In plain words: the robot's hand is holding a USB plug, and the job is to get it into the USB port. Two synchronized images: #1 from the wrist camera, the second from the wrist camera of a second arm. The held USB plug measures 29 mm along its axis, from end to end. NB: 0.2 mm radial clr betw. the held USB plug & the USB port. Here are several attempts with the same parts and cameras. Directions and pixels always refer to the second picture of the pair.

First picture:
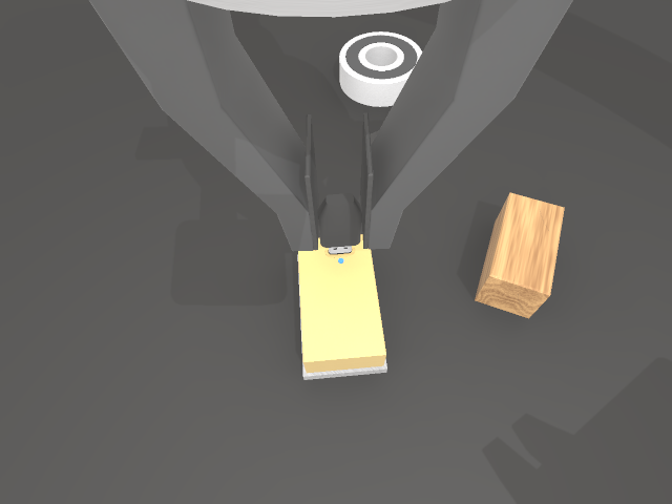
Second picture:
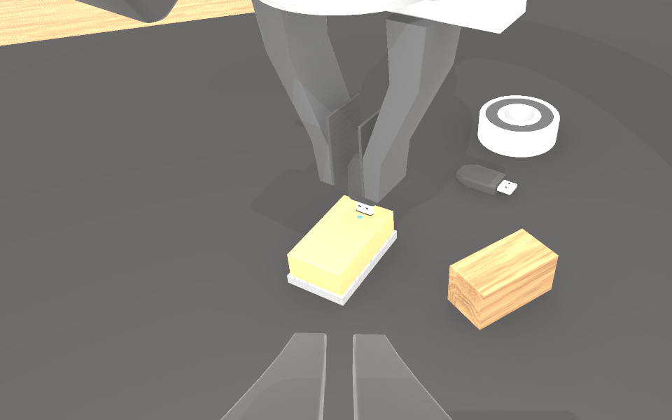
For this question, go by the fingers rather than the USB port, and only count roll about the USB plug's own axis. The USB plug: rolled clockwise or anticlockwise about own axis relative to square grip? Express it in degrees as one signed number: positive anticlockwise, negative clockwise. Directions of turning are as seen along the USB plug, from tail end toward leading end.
4
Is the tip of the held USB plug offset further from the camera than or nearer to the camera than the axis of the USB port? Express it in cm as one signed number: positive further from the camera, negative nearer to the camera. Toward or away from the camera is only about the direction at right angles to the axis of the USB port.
0.0
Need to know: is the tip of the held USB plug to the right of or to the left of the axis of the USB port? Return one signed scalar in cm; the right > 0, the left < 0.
0.0
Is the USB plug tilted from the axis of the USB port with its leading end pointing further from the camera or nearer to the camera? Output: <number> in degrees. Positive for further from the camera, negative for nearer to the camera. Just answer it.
0
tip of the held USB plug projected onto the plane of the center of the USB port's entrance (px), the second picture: (365,211)
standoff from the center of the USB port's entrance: 0.0 cm

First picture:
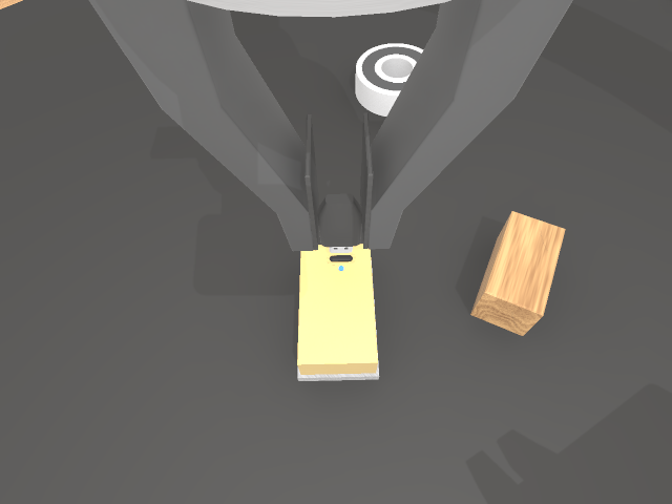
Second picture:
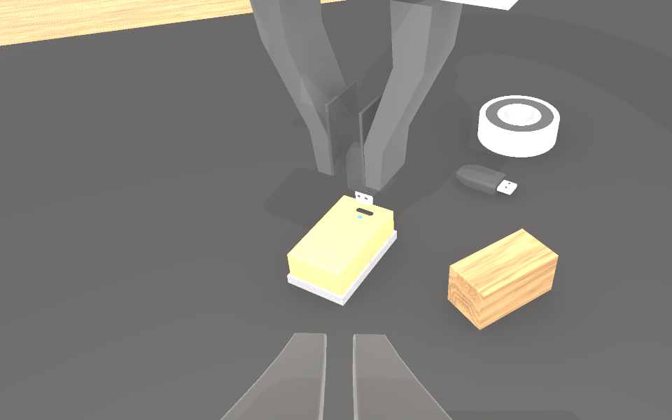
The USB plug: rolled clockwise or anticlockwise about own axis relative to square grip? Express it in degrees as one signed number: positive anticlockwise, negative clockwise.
0
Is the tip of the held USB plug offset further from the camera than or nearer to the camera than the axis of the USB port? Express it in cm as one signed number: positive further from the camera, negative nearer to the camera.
0.0
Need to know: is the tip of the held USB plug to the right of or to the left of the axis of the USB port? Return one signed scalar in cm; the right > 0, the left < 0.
0.0
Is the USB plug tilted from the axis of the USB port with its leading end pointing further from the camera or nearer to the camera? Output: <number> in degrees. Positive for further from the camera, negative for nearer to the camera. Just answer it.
0
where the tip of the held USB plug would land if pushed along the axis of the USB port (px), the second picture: (364,211)
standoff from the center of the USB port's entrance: 0.6 cm

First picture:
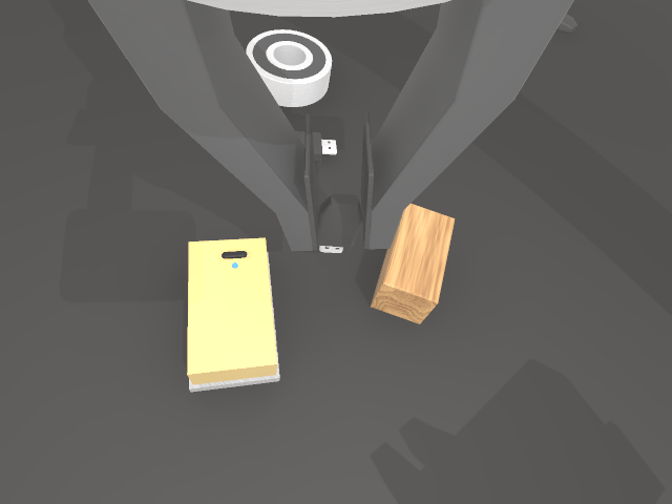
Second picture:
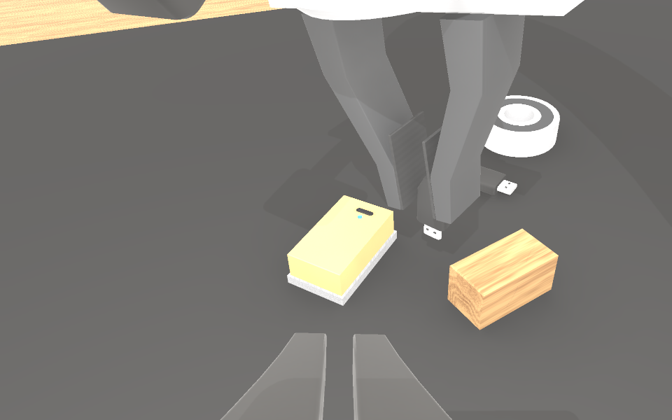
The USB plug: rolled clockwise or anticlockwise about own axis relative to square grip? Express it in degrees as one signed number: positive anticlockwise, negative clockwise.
0
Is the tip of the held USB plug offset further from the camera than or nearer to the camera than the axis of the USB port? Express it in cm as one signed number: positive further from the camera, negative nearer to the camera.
-1.6
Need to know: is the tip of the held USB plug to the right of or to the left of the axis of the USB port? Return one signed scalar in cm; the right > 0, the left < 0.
2.9
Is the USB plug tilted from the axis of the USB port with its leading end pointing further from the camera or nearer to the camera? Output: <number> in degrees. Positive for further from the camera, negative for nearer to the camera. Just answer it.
0
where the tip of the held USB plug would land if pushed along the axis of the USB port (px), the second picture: (432,235)
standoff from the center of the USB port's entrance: 0.0 cm

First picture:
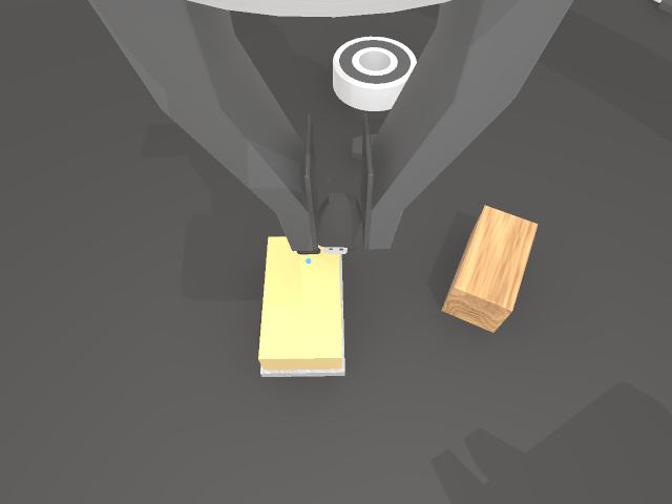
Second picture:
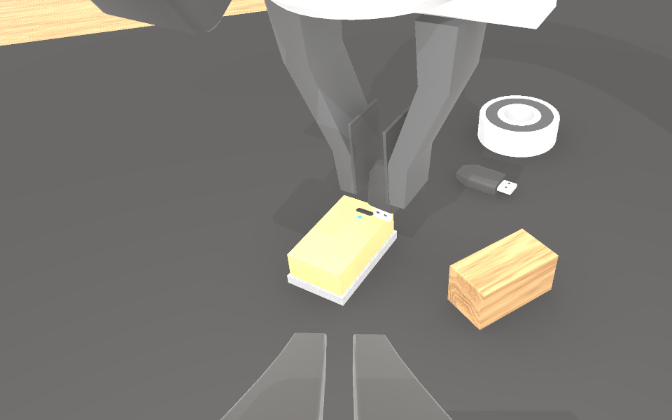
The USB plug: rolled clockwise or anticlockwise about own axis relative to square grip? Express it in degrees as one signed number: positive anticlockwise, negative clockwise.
0
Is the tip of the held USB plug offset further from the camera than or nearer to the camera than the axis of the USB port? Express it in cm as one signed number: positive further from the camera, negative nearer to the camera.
-0.5
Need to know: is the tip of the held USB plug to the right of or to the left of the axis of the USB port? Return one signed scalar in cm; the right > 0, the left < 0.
0.8
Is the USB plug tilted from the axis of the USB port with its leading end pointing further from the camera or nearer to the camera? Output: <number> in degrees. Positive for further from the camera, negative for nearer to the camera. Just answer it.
1
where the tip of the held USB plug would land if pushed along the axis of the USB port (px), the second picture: (382,218)
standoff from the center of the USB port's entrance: 0.0 cm

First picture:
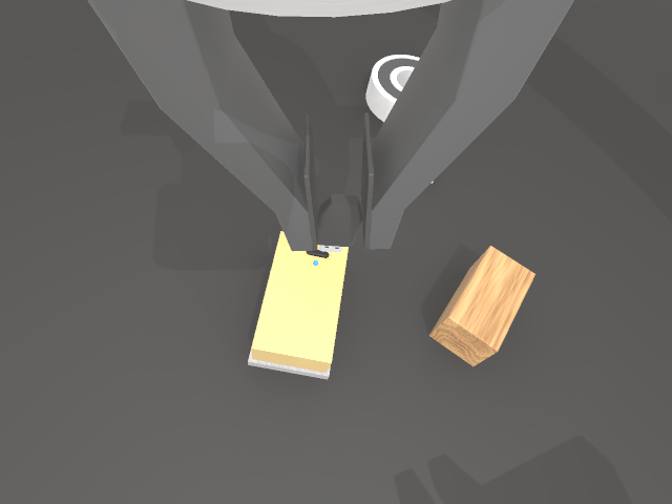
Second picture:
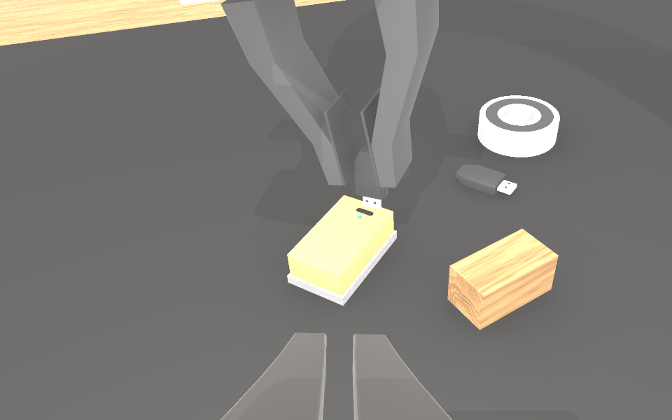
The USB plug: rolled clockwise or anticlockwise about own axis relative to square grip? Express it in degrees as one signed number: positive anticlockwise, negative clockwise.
0
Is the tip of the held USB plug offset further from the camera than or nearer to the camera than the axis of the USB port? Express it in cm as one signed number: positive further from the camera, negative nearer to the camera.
-0.2
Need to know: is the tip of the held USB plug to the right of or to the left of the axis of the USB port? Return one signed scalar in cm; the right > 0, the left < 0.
0.3
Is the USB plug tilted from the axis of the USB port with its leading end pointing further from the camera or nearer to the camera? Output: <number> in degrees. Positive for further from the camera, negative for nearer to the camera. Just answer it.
0
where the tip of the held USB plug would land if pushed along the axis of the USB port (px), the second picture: (372,214)
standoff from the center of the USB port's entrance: 0.5 cm
